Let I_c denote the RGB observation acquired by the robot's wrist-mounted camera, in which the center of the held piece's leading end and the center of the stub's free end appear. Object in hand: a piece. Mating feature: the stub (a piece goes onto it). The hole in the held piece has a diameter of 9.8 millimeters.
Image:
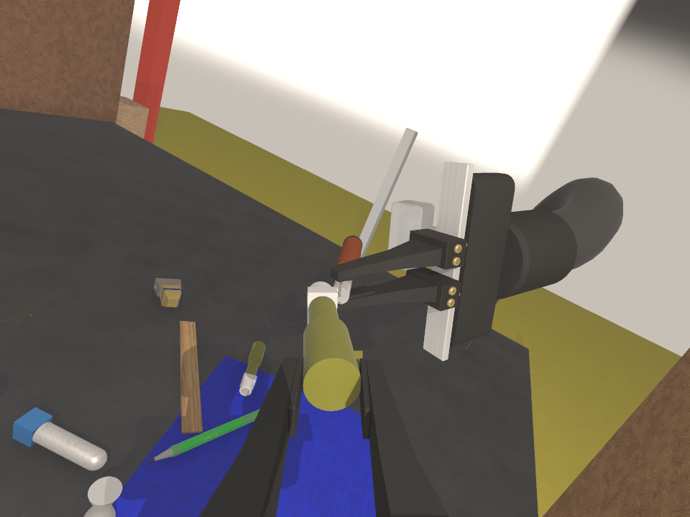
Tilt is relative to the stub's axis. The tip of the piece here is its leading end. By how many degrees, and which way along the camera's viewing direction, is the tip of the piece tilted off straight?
7° away from the camera

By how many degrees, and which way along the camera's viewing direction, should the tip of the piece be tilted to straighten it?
7° toward the camera

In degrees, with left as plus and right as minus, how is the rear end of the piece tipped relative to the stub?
-9°

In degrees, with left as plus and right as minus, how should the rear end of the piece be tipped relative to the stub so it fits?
+9°

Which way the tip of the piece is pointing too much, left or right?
It points too much to the left.

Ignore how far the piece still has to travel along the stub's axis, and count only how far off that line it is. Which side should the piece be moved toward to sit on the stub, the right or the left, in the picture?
right

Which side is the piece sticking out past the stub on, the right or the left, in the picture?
left

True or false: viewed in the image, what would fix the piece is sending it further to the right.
True
